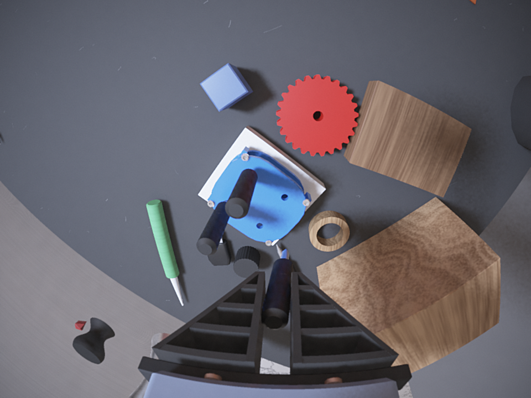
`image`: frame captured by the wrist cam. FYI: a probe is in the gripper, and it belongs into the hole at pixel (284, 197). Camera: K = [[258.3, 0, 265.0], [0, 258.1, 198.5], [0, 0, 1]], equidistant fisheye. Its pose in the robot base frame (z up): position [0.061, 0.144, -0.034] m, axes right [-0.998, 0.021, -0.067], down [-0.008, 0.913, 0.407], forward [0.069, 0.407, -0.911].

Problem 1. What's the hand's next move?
Swing the probe's back end 4 deg to the right and 12 deg further from the camera, pivoting on its tip. Move the probe 0.7 mm to the left and 21.9 mm nearer to the camera. Then slide it straight in.

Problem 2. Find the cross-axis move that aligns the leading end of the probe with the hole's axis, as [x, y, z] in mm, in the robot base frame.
[1.1, -21.9, 0.0]

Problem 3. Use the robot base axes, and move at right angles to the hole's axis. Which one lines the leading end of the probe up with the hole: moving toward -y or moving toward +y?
-y

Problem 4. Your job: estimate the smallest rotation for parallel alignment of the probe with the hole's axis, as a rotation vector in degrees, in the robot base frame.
[-11, -4, 0]

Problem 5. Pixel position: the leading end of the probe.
[286, 249]

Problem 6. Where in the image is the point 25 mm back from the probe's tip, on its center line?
[282, 269]

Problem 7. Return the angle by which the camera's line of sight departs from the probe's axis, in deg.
24 deg

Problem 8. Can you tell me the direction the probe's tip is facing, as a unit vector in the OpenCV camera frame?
[0.14, -0.22, 0.97]

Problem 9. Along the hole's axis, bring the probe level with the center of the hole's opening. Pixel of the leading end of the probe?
[285, 227]

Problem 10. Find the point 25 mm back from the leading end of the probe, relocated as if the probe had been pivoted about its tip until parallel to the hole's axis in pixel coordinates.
[285, 277]

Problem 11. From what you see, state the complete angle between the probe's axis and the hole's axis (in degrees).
12 deg
